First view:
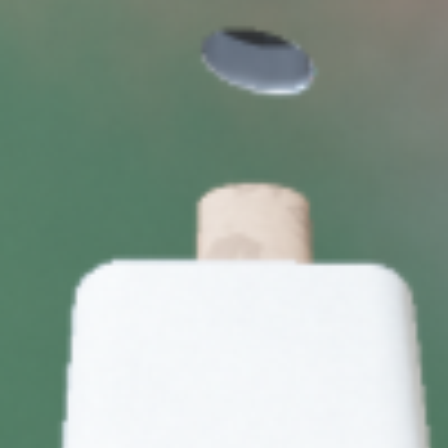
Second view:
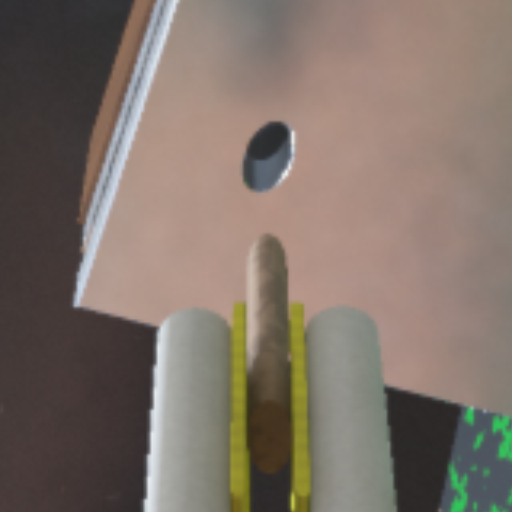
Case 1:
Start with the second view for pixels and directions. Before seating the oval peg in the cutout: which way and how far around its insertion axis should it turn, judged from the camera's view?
clockwise 18°

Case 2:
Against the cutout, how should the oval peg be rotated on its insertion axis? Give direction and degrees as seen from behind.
Clockwise 18°
